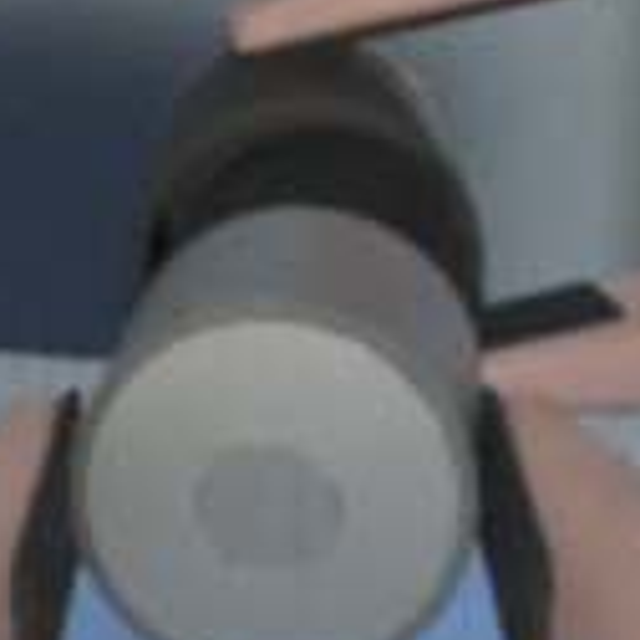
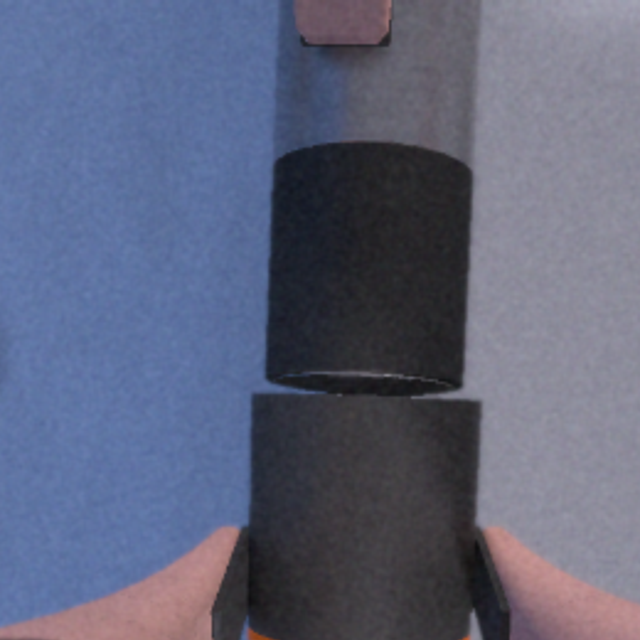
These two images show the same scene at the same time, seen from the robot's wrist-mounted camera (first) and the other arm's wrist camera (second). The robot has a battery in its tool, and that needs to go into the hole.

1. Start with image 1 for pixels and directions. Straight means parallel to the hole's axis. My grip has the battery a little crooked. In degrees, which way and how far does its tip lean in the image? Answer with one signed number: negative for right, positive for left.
-6°

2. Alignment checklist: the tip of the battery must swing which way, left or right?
left

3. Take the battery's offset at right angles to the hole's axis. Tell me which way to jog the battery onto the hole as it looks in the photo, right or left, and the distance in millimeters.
Left, 2.1 millimeters

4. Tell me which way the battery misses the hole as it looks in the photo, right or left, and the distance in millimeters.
Right, 2.1 millimeters

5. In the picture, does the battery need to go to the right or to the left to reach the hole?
It needs to go to the left.
